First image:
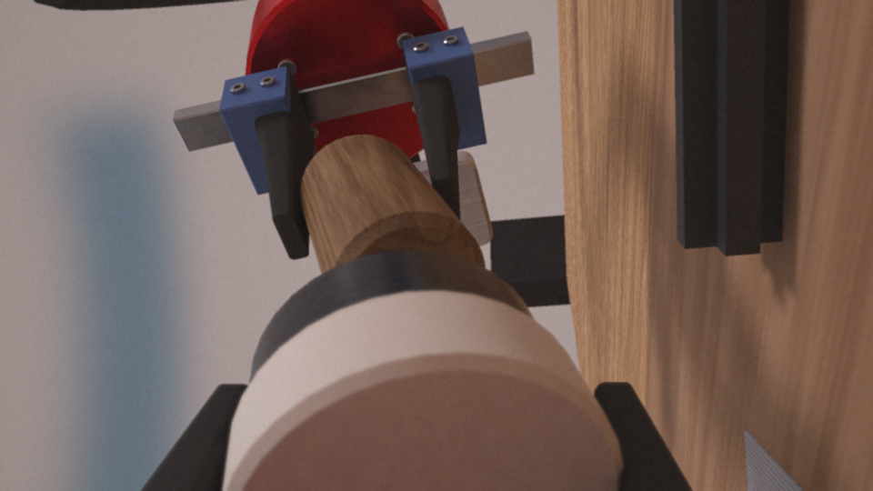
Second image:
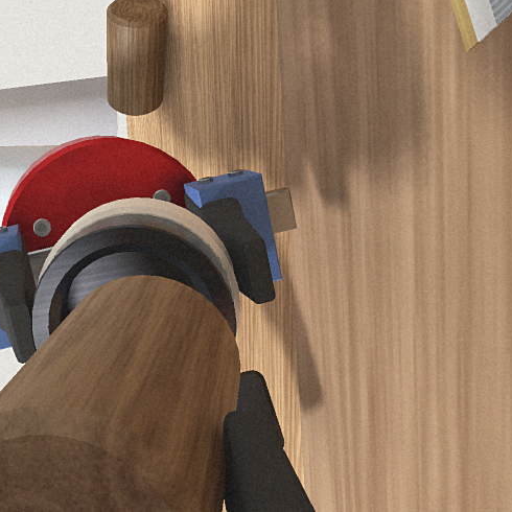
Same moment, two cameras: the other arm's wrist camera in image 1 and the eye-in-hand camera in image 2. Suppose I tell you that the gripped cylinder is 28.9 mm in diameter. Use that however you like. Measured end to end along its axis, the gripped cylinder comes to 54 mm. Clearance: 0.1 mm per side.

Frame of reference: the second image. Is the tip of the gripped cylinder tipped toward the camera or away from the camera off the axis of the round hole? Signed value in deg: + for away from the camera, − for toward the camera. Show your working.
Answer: Tip at (149, 359)
30 mm back along its center line: (110, 443)
If it were straight, that would be at (136, 445)
The difference has a component of 4.6 px away from the camera
At about 7.53 px/mm, that's 4.6 / 7.53 = 0.6 mm
Its back end leans asin(0.6 / 30) = 1° that way, so its tip points toward the camera
Answer: -1
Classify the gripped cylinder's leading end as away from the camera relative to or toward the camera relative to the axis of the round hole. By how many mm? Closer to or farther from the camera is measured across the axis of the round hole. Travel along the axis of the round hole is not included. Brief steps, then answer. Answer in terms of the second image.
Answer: The second image: tip at (149, 359), round hole at (131, 326)
The first image: tip at (413, 291), round hole at (401, 378)
Let g be the gap along the axis, d the offset away from the second image's camera, and s the offset to the right in the second image
s ≈ 4.2 mm
In the second image it looks 4.4 mm out along the axis: 0.32 g + 0.95 d - 0.04 s = 4.4
In the first image it looks 14.4 mm out along the axis: 0.61 g + 0.76 d + 0.23 s = 14.4
Solving: g = 27.6 mm, d = -4.5 mm
Answer: 4.5 mm toward
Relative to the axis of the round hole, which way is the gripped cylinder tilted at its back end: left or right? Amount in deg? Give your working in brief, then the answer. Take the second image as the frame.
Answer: Tip at (149, 359)
30 mm back along its center line: (110, 443)
If it were straight, that would be at (136, 445)
The difference has a component of 26.0 px left
At about 8.19 px/mm, that's 26.0 / 8.19 = 3.2 mm
Its back end leans asin(3.2 / 30) = 6° that way, so its tip points right
Answer: 6° left
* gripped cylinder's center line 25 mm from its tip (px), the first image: (383, 235)
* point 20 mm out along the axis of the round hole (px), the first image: (385, 304)
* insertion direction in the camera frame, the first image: [0.19, 0.44, -0.88]
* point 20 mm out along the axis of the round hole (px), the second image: (122, 362)
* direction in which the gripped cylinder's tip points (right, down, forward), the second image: [0.23, -0.19, 0.96]
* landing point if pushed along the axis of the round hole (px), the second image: (157, 310)
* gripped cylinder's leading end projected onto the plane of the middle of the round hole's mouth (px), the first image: (440, 385)
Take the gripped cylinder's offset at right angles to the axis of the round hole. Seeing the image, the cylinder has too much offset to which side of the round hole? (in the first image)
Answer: The right
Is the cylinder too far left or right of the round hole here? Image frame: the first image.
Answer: right
